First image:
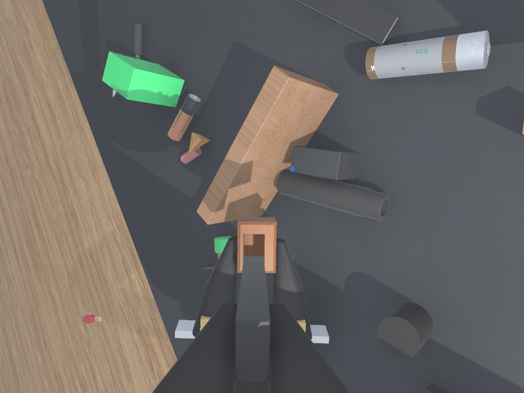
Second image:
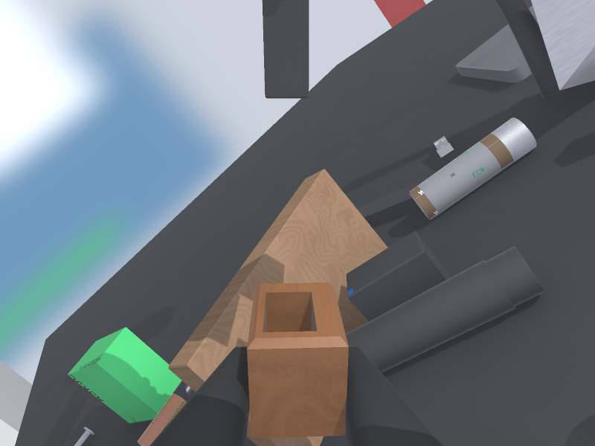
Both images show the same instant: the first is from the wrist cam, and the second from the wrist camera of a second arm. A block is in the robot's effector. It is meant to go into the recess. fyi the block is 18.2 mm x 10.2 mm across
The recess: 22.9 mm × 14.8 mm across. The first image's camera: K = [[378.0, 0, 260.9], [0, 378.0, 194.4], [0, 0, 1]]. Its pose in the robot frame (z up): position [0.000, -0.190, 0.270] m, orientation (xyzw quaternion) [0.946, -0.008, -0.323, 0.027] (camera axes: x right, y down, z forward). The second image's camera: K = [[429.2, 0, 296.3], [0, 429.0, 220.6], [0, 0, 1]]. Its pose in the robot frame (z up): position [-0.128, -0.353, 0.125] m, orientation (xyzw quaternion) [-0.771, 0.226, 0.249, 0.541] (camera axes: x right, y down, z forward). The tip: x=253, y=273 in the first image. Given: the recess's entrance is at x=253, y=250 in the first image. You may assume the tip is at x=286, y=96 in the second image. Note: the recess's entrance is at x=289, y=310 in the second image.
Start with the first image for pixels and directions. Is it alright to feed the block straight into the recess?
Yes. It's lined up and straight, so push it straight in.

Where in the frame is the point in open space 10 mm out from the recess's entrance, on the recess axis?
x=253, y=253

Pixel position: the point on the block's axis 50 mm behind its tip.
x=253, y=305

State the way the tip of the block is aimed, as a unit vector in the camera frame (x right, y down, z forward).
[-0.02, -0.05, 1.00]

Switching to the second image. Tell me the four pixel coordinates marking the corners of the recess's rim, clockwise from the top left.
x=265, y=292, x=311, y=291, x=317, y=331, x=262, y=332

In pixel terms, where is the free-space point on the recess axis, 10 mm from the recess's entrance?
x=288, y=279

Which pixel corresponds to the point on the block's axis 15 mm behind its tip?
x=285, y=32

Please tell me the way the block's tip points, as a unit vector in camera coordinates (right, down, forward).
[0.01, 0.95, 0.32]

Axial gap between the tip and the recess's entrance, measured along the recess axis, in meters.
0.0613 m

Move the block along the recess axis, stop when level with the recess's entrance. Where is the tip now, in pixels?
x=289, y=310

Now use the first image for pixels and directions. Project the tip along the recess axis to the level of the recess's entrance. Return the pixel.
x=253, y=250
